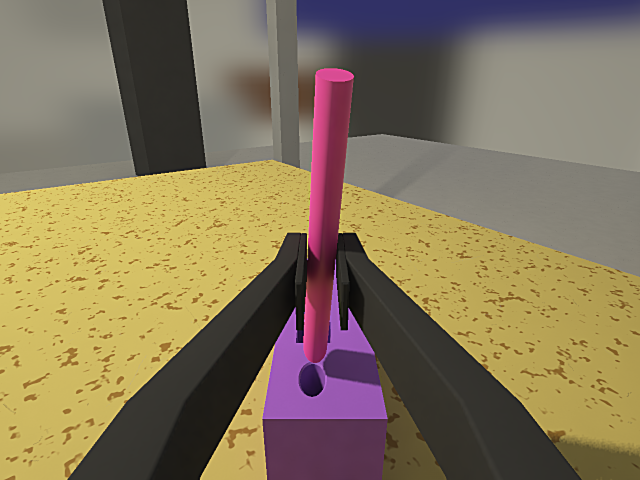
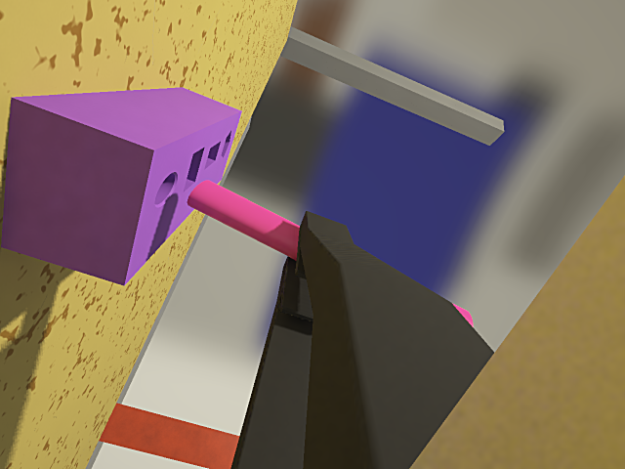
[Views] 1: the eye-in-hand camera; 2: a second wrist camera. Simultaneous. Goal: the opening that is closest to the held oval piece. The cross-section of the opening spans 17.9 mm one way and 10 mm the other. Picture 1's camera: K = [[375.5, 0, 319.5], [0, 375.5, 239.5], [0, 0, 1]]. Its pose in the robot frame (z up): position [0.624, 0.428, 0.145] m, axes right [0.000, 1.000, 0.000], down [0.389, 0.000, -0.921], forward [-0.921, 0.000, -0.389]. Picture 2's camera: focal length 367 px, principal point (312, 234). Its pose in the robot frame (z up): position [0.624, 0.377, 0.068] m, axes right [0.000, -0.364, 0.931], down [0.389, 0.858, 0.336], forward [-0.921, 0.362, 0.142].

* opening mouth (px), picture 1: (312, 378)
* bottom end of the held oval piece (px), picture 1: (315, 345)
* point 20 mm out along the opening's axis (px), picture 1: (312, 337)
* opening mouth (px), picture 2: (167, 189)
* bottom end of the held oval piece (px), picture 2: (200, 193)
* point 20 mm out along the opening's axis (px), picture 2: (225, 210)
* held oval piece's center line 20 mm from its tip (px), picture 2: (250, 218)
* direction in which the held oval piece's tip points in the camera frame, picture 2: [-0.89, -0.45, 0.02]
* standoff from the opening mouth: 8.6 mm
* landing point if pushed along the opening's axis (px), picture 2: (176, 184)
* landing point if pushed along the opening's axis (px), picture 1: (315, 361)

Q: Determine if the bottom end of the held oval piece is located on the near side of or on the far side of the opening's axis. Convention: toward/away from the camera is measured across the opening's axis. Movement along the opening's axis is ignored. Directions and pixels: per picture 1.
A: far side

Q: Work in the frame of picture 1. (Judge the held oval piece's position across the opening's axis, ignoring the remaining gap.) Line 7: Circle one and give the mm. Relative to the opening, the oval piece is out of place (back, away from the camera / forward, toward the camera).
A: Back, away from the camera, 9.4 mm

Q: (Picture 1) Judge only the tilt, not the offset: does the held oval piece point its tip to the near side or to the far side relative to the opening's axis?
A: far side

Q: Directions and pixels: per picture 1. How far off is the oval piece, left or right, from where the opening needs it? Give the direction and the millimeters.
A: 1.1 mm right

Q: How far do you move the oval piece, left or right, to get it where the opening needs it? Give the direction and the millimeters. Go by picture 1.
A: 1.1 mm left

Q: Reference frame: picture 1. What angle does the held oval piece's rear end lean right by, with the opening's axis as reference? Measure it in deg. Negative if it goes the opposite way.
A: +3

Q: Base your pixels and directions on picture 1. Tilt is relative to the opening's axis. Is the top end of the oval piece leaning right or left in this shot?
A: Right.
